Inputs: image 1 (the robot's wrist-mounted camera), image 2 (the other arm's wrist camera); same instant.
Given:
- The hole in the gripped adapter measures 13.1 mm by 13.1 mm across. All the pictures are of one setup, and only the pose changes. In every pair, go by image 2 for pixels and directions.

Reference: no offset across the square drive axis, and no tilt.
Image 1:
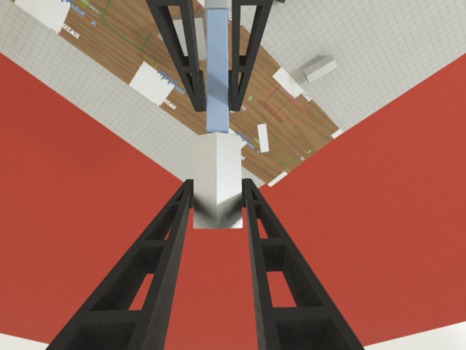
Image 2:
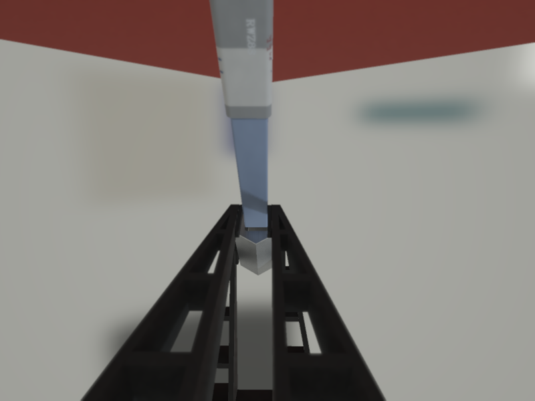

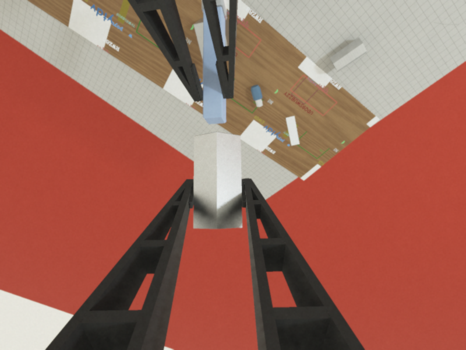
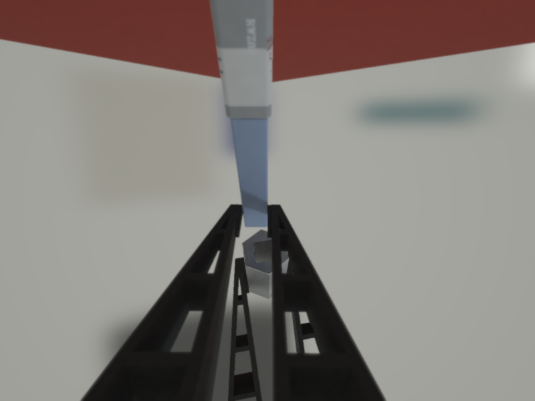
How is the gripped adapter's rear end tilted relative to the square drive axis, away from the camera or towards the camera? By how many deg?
0 degrees

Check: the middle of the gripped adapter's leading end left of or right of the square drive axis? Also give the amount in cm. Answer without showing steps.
right, 0.42 cm

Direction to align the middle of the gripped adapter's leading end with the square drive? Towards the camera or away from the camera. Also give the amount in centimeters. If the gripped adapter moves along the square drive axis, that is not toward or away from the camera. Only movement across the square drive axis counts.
away, 1.29 cm

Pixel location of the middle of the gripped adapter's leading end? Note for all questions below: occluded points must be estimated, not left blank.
[265, 250]

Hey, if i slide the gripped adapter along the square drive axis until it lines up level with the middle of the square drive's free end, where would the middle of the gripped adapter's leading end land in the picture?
[264, 238]

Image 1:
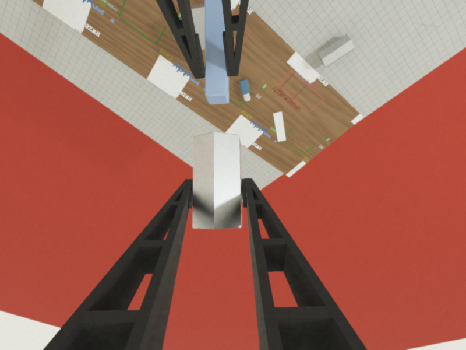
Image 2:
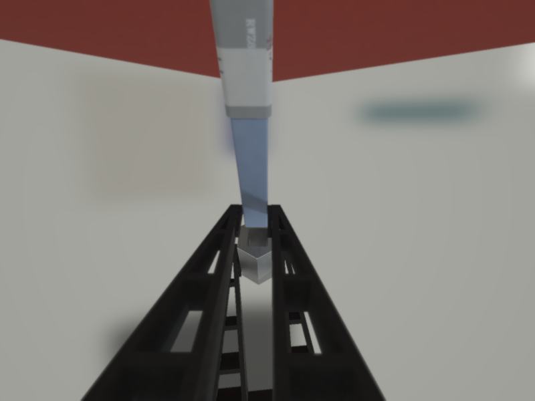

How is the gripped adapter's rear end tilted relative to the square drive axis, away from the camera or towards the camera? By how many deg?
0 degrees

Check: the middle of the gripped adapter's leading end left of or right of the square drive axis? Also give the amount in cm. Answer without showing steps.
right, 0.01 cm

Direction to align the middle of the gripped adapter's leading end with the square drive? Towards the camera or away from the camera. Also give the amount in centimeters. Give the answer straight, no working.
towards, 0.01 cm

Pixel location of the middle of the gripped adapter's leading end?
[257, 237]

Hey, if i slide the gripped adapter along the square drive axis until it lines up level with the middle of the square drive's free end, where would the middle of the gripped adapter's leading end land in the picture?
[256, 218]

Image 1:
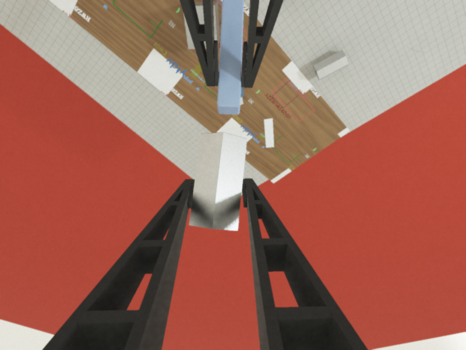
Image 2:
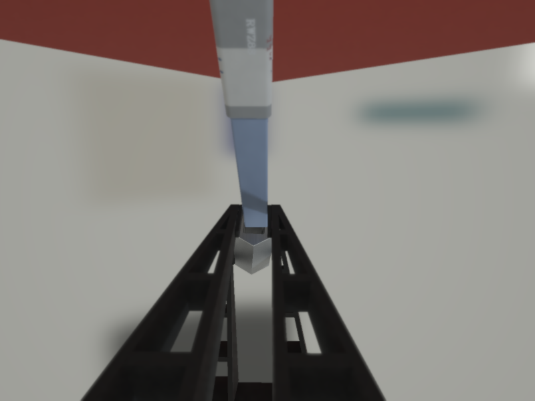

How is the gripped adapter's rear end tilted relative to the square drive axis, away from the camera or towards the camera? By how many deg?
away, 1 degree

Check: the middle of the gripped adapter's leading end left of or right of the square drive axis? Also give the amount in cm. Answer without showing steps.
left, 0.15 cm

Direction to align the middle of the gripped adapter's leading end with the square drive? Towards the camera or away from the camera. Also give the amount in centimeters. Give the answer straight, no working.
towards, 0.50 cm

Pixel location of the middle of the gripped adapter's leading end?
[254, 224]

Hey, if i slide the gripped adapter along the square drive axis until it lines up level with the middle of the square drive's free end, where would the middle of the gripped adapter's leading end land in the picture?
[253, 211]

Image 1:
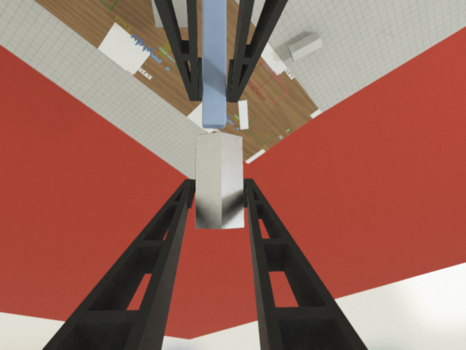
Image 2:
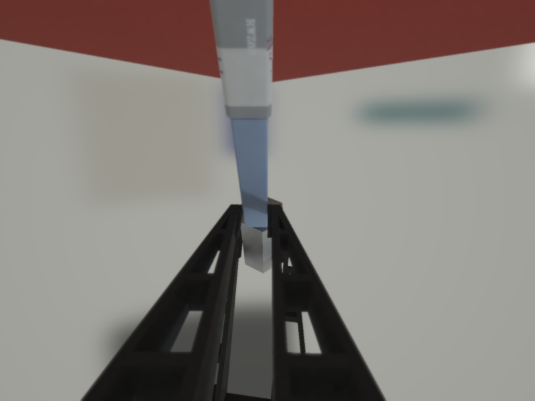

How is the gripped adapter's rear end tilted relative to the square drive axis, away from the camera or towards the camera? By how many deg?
towards, 7 degrees

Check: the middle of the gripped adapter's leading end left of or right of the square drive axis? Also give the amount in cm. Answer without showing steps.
right, 0.33 cm

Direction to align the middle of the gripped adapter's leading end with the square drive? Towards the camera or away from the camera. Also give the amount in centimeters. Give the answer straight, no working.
towards, 0.75 cm

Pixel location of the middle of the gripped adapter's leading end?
[261, 212]

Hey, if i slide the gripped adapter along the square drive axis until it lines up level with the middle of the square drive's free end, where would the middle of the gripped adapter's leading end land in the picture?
[261, 207]
